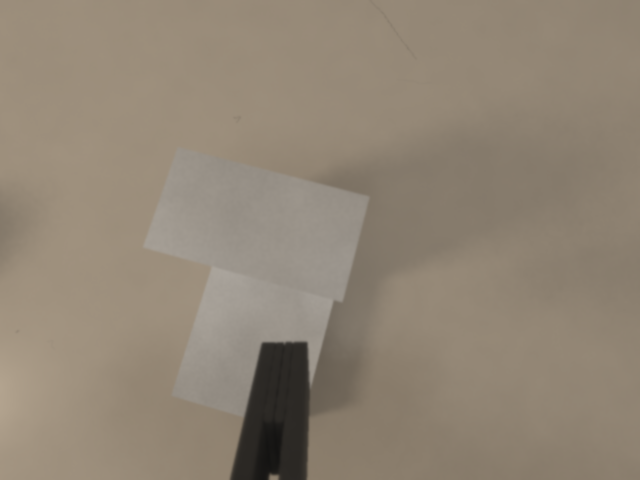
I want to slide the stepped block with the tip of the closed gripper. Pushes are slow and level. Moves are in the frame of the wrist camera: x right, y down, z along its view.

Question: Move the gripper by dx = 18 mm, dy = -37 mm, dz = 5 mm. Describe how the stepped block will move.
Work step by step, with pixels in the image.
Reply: The push goes from (286, 366) to (352, 225).
In the image, it goes mostly up.
The center of mass is at (270, 272). Projected to the push's height, it's at (252, 267).
The push's line passes right of the center of mass.
Pushing up, right of the center of mass, turns it counterclockwise.
Answer: It slides, and turns counterclockwise by about 35° (seen from above).

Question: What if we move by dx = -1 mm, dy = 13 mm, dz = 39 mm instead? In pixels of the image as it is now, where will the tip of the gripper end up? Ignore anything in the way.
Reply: (294, 359)

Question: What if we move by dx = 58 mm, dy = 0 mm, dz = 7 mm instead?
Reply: (494, 357)
